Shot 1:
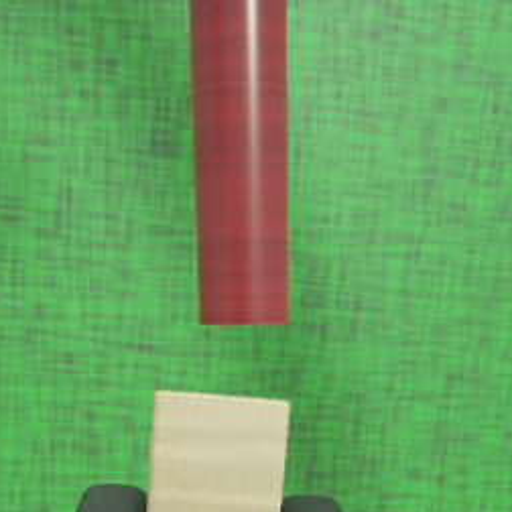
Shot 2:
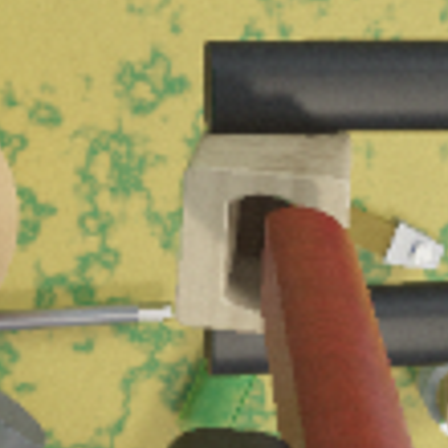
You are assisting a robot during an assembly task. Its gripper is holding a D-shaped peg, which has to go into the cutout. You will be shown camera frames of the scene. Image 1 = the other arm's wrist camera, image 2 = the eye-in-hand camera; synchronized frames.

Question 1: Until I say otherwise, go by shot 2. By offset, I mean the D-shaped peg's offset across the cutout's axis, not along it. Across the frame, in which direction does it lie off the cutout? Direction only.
right
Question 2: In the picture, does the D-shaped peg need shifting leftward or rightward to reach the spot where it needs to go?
It needs shifting leftward.
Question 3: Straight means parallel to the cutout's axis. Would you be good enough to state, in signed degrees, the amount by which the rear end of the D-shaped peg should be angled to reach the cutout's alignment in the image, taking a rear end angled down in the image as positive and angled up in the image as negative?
-6°
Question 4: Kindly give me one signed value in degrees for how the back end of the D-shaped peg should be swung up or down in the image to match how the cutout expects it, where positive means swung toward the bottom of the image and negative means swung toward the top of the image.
-6°
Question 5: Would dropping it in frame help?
Yes
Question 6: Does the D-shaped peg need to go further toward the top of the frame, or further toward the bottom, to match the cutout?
Further toward the bottom
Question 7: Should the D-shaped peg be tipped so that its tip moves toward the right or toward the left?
Its tip should move toward the right.
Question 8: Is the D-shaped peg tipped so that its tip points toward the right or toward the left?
Its tip points toward the left.
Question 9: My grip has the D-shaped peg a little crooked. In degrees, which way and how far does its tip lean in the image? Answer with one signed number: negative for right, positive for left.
6°
